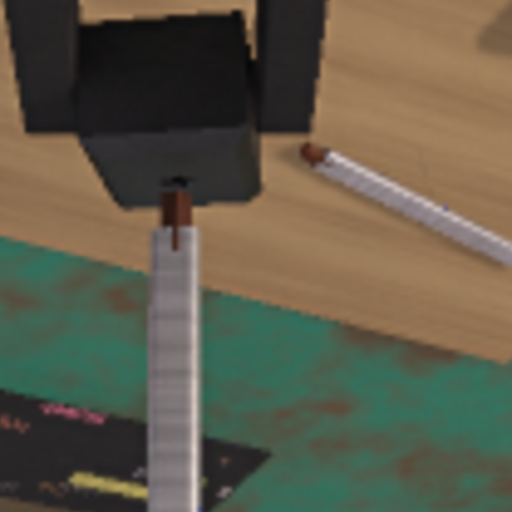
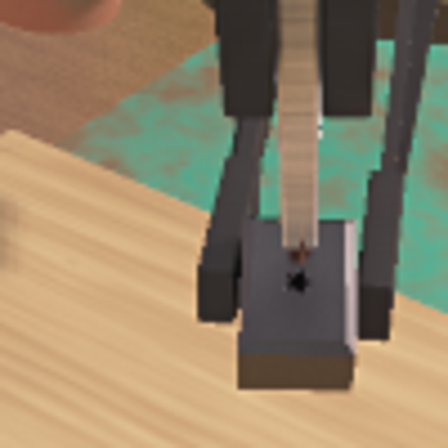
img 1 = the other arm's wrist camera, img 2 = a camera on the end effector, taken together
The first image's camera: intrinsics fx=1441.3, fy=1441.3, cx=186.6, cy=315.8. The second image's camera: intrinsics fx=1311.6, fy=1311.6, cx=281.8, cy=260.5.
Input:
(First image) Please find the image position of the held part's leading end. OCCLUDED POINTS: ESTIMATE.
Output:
[174, 194]
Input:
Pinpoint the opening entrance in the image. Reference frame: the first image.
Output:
[176, 182]
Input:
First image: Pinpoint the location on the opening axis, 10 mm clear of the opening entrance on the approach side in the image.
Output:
[178, 260]
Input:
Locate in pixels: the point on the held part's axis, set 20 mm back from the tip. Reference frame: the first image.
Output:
[174, 357]
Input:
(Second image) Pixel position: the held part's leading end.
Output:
[299, 255]
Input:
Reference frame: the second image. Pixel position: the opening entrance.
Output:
[298, 281]
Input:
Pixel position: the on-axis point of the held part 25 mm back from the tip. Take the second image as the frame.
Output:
[299, 174]
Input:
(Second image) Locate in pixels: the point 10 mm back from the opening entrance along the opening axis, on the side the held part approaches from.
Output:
[300, 252]
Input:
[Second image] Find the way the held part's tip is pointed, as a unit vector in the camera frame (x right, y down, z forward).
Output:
[0.02, 0.50, 0.87]
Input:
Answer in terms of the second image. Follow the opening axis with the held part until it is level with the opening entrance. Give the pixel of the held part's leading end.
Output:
[299, 263]
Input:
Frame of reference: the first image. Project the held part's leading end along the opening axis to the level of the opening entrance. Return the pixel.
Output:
[173, 173]
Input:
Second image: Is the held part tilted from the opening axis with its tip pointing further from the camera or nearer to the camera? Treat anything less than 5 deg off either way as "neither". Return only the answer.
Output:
neither
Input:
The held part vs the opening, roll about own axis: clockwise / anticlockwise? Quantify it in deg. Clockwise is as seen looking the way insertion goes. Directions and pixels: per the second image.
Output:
Can't tell exactly from this view: somewhere between 37.0 deg clockwise and 15.0 deg anticlockwise. A closer look or another angle would help.
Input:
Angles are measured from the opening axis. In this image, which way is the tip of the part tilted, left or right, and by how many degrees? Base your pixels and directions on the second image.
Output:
Right, 2.0 degrees
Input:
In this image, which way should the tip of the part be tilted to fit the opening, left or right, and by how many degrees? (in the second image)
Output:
Left, 2.0 degrees
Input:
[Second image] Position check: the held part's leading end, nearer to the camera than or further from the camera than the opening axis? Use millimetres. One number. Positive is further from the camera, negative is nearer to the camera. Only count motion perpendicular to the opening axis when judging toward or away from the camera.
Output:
3.6
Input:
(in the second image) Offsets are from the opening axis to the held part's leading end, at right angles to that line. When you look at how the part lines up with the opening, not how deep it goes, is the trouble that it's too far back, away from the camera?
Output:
Yes
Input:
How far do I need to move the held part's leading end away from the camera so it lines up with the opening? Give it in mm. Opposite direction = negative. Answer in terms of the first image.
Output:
3.6
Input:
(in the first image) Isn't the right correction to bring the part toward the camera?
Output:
No
